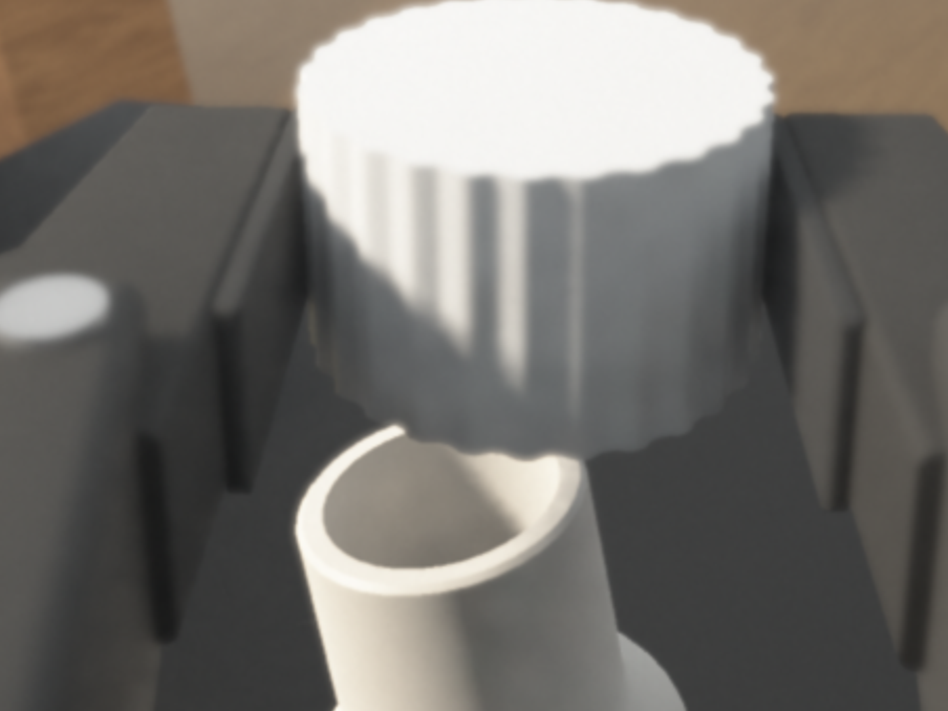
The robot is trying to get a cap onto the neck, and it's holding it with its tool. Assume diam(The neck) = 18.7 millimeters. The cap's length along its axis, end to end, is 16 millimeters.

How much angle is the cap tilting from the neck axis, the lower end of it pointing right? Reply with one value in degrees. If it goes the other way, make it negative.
-9.7

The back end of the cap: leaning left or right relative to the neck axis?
Right

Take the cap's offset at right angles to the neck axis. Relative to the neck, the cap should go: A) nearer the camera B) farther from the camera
B

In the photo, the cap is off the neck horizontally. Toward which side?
The right side

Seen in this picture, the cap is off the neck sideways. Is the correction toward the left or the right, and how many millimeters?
Toward the left, 7.6 mm

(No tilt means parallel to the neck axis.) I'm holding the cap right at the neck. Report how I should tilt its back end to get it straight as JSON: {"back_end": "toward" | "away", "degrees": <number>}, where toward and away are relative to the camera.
{"back_end": "away", "degrees": 5.1}

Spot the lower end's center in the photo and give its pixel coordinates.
(532, 319)

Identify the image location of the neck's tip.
(440, 489)

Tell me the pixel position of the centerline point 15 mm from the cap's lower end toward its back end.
(533, 81)

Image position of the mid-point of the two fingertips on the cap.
(534, 187)

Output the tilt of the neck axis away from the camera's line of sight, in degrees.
57.0°

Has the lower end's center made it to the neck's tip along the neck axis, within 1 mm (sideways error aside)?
No

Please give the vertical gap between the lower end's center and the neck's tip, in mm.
12.5 mm

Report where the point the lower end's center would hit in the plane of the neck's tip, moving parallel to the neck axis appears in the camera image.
(569, 506)
